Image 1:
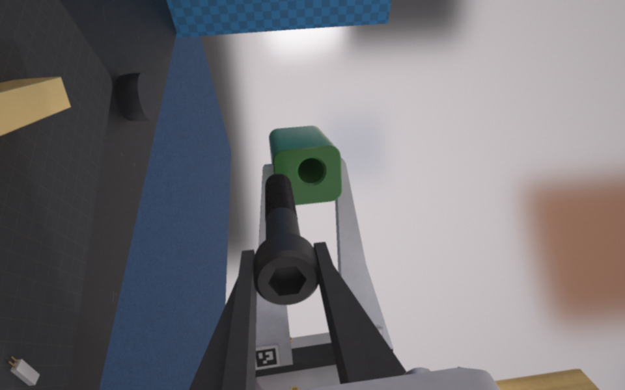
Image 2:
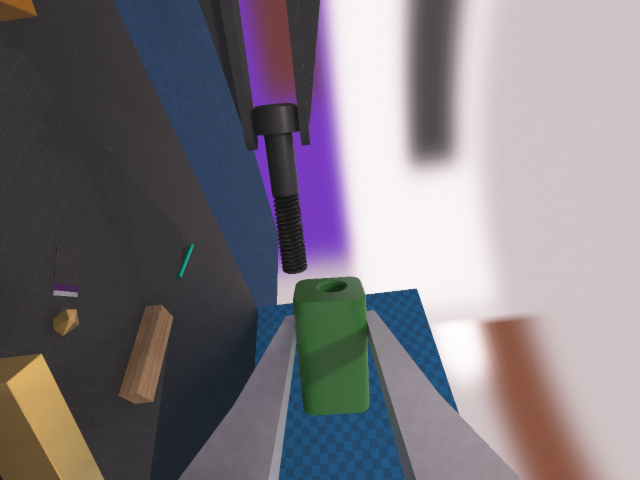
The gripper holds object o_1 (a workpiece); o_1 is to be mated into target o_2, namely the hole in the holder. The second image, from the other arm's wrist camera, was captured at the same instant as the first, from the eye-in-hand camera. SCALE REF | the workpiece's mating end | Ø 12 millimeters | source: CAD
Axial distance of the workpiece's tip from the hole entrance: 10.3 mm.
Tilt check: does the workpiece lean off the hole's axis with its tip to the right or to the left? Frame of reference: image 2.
Right
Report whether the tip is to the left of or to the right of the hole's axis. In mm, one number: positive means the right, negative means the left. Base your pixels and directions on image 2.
-16.6
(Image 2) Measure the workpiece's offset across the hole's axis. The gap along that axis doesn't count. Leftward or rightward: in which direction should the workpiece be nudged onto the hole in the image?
Rightward
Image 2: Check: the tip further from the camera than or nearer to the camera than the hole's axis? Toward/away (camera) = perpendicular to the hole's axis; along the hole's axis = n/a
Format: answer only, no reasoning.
Nearer
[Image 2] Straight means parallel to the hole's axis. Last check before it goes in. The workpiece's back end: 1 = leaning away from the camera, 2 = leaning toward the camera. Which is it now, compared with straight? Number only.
2
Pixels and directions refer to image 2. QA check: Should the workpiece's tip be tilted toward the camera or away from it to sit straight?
The tip should be tilted 4° toward the camera.
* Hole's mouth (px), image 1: (311, 171)
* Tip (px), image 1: (278, 185)
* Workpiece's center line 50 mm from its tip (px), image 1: (283, 242)
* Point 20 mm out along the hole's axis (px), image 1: (317, 184)
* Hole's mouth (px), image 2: (331, 286)
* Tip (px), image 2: (295, 269)
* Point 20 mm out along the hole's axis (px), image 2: (329, 245)
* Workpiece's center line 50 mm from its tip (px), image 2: (281, 159)
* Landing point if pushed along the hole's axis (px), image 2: (296, 289)
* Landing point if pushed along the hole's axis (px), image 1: (276, 178)
